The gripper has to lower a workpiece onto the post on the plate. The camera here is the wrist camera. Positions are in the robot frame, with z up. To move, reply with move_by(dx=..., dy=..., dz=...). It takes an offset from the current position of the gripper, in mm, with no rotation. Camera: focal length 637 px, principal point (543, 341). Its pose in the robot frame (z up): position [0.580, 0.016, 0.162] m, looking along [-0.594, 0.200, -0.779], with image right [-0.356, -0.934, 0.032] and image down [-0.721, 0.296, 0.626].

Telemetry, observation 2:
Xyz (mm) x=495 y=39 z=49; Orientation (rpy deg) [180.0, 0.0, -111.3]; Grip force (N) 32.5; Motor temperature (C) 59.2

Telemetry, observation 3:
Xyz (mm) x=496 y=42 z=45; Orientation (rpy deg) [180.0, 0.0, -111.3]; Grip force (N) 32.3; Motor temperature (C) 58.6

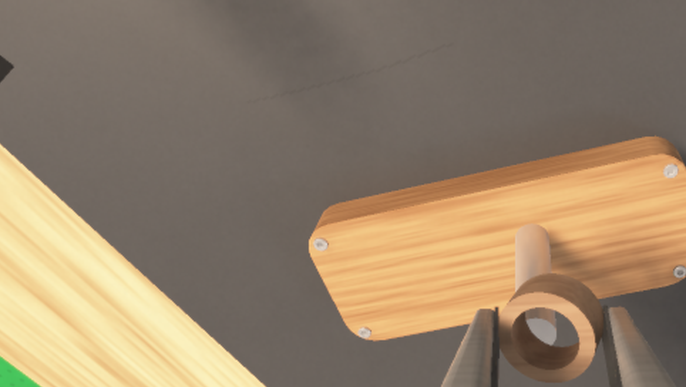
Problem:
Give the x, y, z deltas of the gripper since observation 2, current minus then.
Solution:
x=1 y=3 z=-4
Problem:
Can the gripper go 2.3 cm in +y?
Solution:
move_by(dx=0, dy=23, dz=0)
